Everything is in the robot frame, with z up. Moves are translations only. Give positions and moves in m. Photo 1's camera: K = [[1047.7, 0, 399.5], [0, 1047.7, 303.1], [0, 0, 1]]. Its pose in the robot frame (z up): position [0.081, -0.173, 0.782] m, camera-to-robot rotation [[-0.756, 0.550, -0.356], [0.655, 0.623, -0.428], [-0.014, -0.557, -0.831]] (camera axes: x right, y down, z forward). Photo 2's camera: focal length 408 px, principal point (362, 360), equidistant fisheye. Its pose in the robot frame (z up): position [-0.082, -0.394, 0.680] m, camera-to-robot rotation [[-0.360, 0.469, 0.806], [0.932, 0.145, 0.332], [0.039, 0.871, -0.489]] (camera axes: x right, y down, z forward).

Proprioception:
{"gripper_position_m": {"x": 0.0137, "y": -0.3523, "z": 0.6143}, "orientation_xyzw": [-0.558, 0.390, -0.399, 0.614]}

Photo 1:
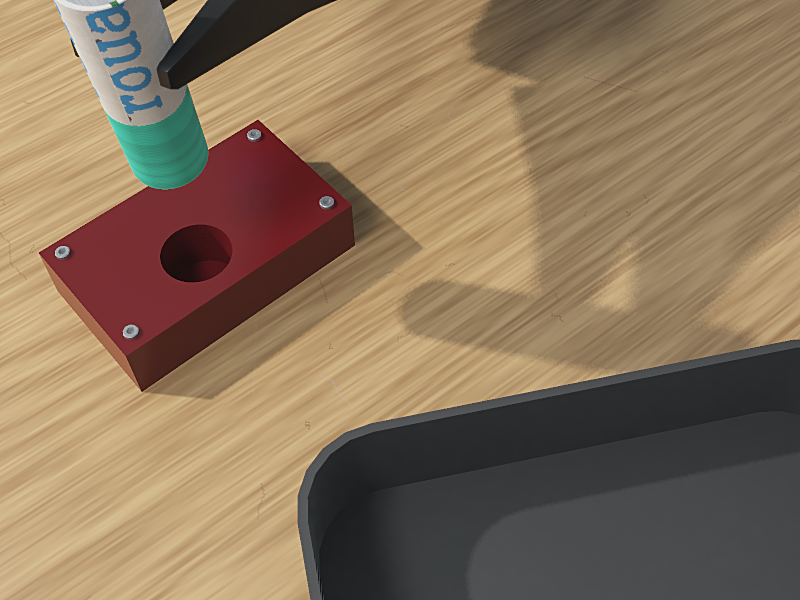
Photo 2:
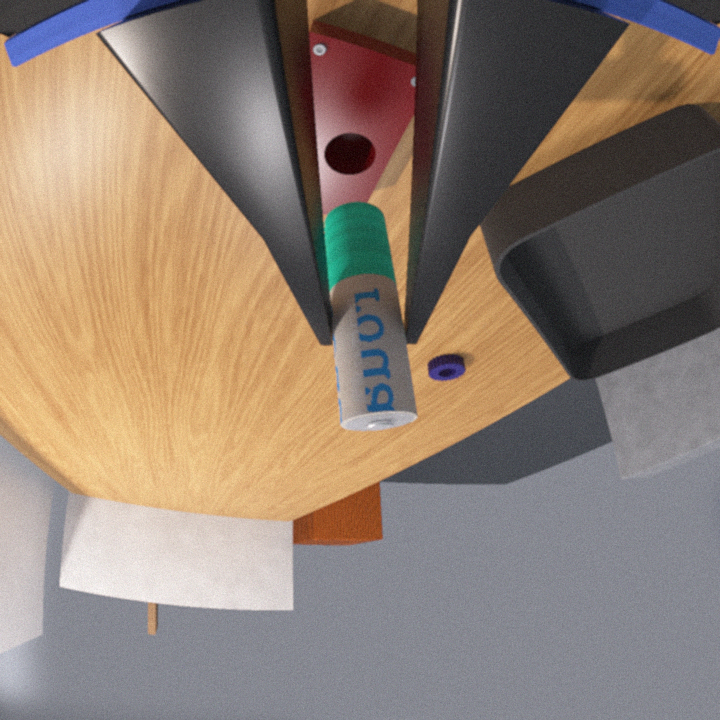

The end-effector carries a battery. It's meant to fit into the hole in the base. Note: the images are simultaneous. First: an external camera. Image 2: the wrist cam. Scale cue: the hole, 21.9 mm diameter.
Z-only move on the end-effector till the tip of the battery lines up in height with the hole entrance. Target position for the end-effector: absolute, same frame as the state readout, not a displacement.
{"x": 0.0137, "y": -0.3523, "z": 0.5702}
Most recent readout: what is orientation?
[-0.558, 0.390, -0.399, 0.614]
